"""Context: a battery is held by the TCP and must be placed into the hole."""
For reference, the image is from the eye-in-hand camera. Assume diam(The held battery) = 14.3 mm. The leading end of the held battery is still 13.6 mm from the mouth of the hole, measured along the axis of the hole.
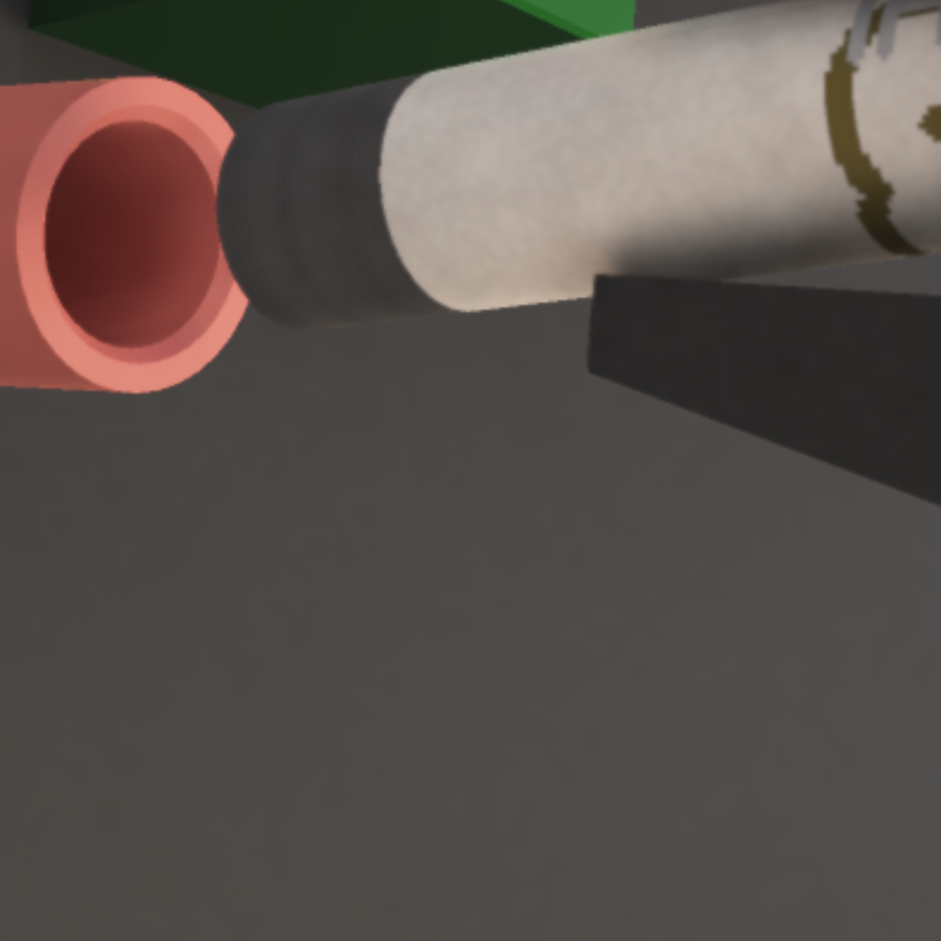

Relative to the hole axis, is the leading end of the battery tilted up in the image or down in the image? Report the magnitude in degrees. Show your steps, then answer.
Leading end at [295, 216]
30 mm back along its center line: [703, 150]
If it were straight, that would be at [699, 210]
The difference has a component of 60.4 px up in the image
At about 18.47 px/mm, that's 60.4 / 18.47 = 3.3 mm
Its tail end leans asin(3.3 / 30) = 6° that way, so its leading end points down in the image
=> Down, 6°
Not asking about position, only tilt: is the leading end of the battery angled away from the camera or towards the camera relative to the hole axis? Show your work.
If it were straight, the battery would be seen about 45° from end-on
It's seen about 47° from end-on
Its tail end leans 47 - 45 = 2° away from the camera, so its leading end points towards the camera
=> Towards
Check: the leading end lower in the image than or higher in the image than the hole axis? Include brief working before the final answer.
Leading end at [295, 216], hole at [146, 233]
Gap along the axis ≈ 13.6 mm
Pushed straight in, it lands at [144, 219]
Its miss has a component of 14.7 px up in the image
Scale that way ≈ 15.29 px/mm
Offset = 14.7 / 15.29 = 1.0 mm
=> Higher
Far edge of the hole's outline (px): [230, 232]
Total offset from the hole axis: 1.0 mm
